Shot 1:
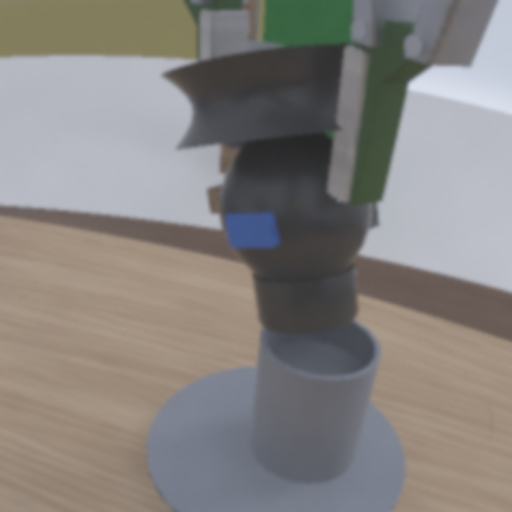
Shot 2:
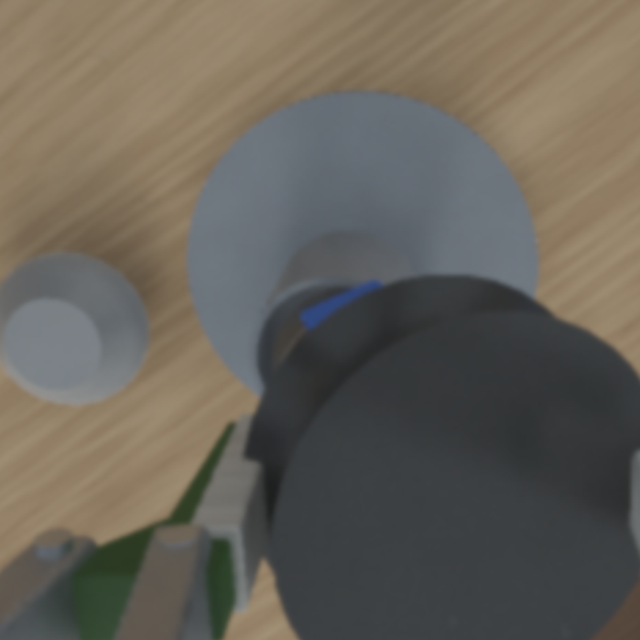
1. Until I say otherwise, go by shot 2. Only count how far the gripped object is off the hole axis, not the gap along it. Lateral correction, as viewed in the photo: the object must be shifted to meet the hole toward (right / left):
Left
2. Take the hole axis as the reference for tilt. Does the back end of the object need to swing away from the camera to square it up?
Yes
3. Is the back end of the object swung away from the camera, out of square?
No
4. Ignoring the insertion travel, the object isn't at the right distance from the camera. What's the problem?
It's too close to the camera.
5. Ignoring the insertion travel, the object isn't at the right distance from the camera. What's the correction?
Move it farther from the camera.
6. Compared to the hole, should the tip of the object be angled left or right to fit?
Right.
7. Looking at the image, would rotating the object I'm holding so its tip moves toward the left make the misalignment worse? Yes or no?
Yes
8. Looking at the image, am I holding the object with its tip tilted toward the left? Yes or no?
Yes
